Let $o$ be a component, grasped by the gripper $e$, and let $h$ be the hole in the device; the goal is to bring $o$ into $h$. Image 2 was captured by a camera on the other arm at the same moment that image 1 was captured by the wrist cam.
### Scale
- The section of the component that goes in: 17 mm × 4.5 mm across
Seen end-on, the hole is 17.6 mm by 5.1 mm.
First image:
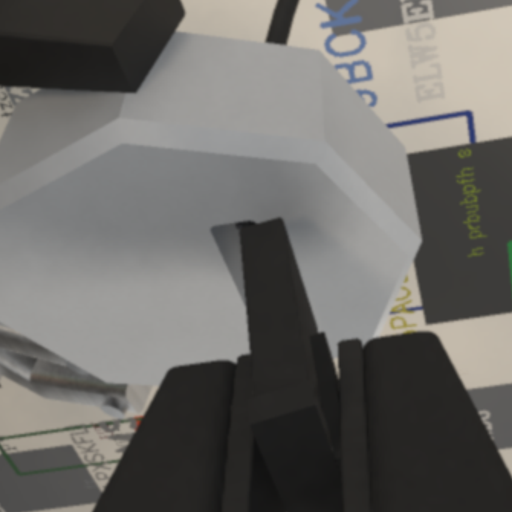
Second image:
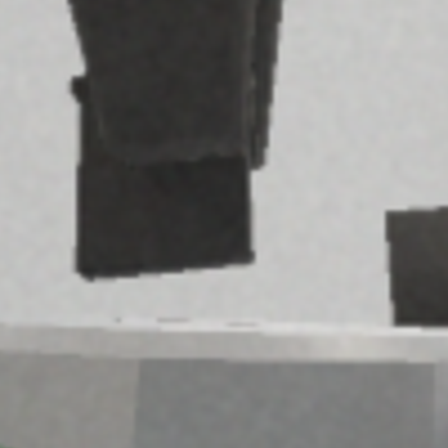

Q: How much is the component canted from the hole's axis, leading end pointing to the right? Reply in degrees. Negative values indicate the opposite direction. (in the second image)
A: 5.8
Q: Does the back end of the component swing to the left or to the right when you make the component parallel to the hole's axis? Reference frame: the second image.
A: right
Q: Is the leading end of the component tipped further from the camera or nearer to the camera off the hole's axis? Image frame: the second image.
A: nearer
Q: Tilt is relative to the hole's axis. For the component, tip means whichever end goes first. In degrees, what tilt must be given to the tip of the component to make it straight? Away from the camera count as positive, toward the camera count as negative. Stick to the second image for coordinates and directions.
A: +10.3°
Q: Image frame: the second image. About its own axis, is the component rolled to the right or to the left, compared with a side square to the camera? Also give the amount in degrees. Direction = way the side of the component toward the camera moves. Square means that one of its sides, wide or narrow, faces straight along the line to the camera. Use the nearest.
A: 10.7 degrees left
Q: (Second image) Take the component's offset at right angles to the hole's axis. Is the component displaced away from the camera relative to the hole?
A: Yes
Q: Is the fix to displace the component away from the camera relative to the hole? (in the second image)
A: No
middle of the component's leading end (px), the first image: x=279, y=278
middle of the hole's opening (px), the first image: x=251, y=270
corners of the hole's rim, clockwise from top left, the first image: x=208, y=226, x=254, y=219, x=290, y=309, x=249, y=315
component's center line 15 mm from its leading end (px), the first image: x=299, y=417
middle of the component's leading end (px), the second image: x=166, y=269
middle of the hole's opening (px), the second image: x=203, y=322
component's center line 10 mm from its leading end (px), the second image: x=165, y=171
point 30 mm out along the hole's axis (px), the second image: x=228, y=13
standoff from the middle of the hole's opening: 4.8 mm
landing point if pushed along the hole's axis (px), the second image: x=161, y=320
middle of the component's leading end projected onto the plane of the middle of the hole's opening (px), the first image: x=280, y=239
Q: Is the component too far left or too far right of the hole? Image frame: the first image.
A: right
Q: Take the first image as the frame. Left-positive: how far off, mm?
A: -3.1 mm
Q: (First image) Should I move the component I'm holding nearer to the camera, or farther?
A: I should move it farther.
